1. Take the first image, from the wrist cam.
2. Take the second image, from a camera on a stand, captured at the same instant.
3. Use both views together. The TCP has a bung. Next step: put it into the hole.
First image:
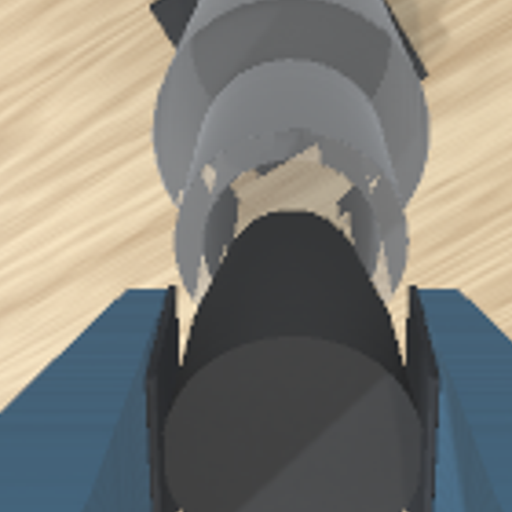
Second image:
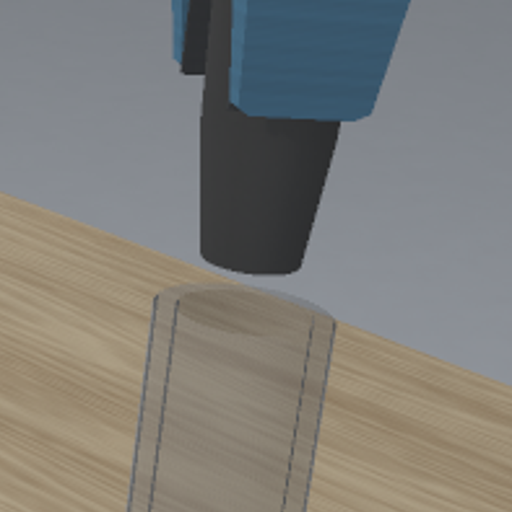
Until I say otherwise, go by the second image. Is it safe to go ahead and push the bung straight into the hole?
Yes. It's lined up and straight, so guide it straight in.
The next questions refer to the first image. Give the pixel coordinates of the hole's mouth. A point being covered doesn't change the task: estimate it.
(291, 245)
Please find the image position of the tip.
(291, 273)
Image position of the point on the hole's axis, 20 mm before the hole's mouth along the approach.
(291, 325)
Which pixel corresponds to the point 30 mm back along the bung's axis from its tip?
(292, 425)
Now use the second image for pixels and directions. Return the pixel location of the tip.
(250, 259)
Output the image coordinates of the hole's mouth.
(244, 312)
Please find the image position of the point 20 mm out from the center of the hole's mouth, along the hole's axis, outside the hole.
(266, 162)
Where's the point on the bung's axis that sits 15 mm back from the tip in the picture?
(266, 145)
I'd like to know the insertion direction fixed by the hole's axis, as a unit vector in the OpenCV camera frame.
[-0.11, 0.92, 0.37]
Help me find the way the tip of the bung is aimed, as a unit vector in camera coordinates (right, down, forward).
[-0.11, 0.92, 0.37]
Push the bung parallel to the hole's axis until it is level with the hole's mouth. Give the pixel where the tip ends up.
(243, 312)
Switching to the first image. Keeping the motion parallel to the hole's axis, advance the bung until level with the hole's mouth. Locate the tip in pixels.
(291, 247)
